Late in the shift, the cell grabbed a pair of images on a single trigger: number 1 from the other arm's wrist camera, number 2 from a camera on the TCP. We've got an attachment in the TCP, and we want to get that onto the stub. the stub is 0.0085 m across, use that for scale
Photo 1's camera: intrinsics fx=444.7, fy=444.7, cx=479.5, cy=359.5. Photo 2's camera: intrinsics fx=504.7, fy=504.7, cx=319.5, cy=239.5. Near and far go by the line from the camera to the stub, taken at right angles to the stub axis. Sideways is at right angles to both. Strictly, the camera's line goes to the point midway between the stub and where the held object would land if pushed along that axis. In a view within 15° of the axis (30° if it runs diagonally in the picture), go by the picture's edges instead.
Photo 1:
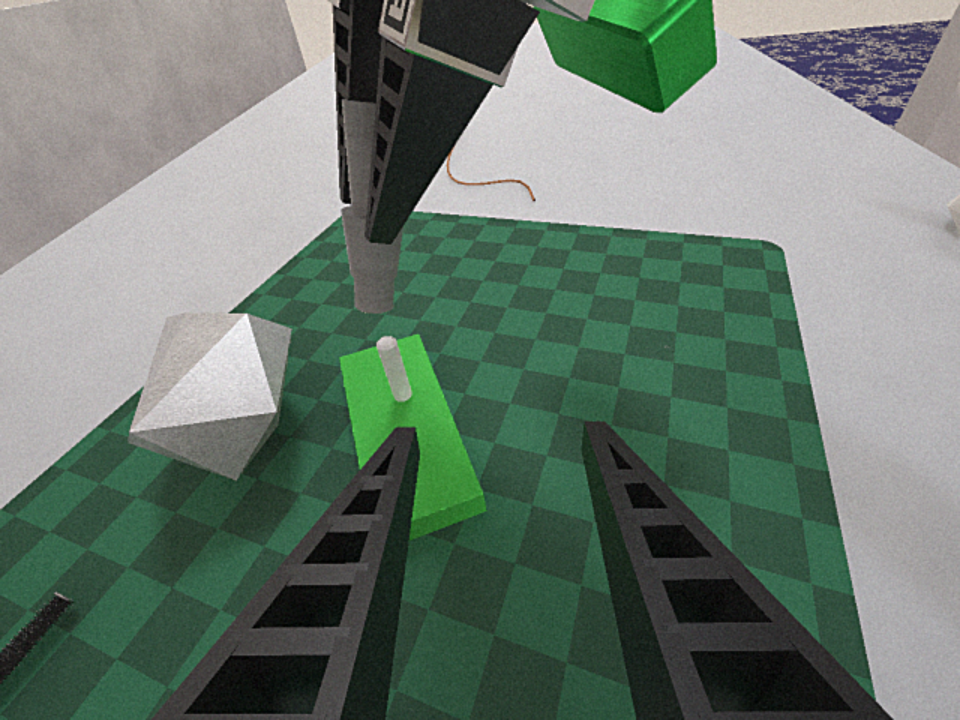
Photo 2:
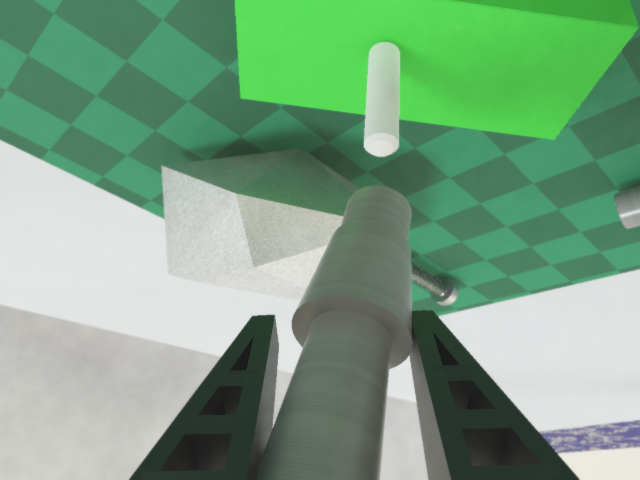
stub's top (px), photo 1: (385, 341)
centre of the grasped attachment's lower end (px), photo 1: (374, 306)
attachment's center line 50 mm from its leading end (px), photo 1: (372, 164)
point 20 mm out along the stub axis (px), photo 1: (372, 301)
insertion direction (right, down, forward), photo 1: [0.09, 0.71, 0.69]
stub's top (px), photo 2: (381, 148)
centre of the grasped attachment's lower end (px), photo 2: (379, 211)
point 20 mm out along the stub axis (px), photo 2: (378, 218)
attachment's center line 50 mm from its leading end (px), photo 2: (332, 415)
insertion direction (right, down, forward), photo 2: [0.09, -0.87, 0.49]
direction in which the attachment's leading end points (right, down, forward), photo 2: [0.23, -0.67, 0.71]
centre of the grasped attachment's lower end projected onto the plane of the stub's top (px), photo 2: (381, 148)
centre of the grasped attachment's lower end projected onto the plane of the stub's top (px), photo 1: (385, 341)
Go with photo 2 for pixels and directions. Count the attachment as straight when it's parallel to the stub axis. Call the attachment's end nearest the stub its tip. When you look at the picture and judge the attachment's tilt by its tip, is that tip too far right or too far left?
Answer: The tip is too far right.
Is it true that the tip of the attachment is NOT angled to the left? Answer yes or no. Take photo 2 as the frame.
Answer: yes
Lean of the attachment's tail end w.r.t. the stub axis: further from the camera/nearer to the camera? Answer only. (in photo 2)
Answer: nearer
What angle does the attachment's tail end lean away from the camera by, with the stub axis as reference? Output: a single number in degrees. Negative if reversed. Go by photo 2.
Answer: -17.1
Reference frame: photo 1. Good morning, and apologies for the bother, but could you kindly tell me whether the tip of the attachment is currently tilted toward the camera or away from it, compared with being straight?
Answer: Toward
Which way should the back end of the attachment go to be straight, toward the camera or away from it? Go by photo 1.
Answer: Toward the camera, by 10.0°.
